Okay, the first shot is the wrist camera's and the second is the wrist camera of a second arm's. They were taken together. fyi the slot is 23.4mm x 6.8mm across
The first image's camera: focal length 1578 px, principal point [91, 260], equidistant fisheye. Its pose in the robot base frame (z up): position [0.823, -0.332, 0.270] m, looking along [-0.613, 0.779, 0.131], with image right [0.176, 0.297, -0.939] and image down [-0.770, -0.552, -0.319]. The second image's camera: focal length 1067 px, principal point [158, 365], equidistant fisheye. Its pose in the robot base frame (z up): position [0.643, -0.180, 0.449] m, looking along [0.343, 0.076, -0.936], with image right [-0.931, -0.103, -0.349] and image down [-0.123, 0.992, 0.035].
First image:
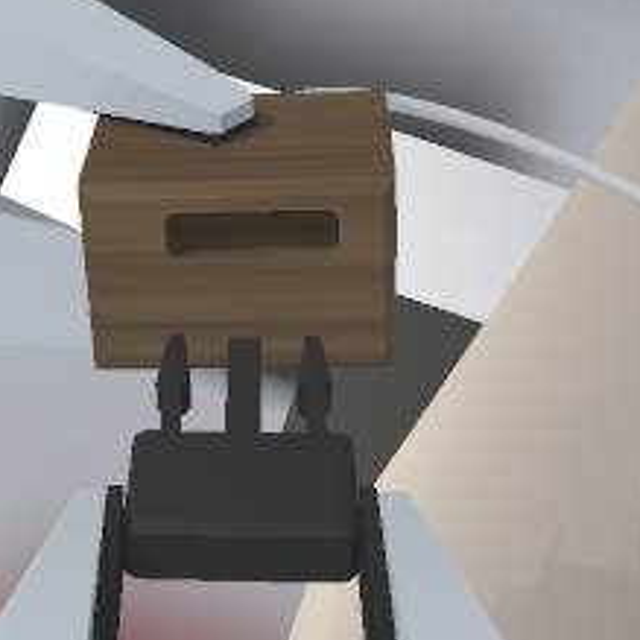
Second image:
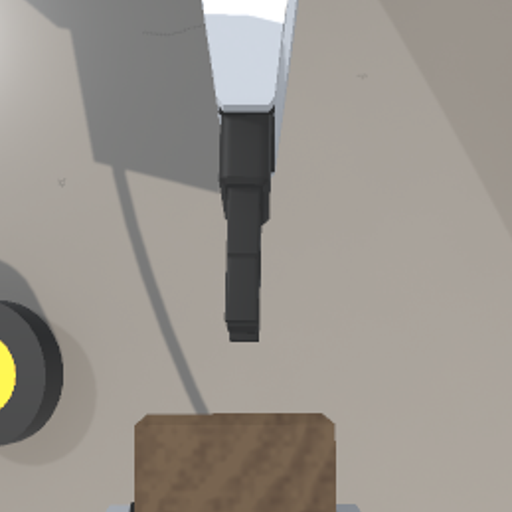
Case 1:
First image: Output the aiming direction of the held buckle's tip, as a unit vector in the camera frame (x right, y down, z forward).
[0.09, -0.49, 0.87]
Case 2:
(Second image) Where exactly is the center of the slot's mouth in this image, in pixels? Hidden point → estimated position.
[187, 423]
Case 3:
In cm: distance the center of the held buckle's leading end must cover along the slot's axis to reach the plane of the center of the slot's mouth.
1.5 cm
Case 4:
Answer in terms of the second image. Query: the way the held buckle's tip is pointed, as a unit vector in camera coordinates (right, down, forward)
[-0.04, 0.99, -0.15]
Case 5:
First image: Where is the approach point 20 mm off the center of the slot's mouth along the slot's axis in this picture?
[246, 306]
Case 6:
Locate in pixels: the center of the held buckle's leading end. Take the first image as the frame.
[244, 352]
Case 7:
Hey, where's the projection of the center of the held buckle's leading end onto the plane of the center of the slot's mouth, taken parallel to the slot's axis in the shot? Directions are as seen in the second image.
[243, 422]
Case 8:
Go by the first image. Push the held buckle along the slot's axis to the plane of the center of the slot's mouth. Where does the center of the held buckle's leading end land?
[248, 295]
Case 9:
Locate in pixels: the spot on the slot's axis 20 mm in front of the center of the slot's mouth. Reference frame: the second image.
[186, 306]
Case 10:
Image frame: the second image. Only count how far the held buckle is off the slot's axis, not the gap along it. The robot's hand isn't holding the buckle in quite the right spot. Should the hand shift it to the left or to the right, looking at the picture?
It should shift it to the left.
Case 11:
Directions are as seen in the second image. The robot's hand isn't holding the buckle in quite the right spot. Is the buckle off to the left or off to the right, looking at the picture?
It's off to the right.
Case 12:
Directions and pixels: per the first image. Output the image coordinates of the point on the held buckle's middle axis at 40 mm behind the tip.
[241, 552]
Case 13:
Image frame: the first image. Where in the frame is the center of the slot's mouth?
[252, 234]
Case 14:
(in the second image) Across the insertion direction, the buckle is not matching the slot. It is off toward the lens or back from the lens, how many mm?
Toward the lens, 1 mm.
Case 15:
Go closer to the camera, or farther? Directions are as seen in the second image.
Farther.
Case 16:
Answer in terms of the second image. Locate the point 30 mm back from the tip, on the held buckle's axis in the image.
[246, 163]
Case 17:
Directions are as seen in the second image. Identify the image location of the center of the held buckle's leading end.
[242, 331]
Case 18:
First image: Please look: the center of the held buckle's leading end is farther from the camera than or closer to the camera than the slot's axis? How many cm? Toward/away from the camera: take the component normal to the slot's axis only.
Farther, 0.9 cm
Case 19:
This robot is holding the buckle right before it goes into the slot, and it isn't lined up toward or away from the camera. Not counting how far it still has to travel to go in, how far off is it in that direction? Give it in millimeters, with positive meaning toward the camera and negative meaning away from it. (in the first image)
-9 mm
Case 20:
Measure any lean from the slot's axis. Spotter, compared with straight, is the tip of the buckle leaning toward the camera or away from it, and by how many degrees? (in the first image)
Toward the camera, 2°
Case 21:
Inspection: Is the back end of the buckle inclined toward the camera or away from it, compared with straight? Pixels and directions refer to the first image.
The back end is inclined 2° away from the camera.
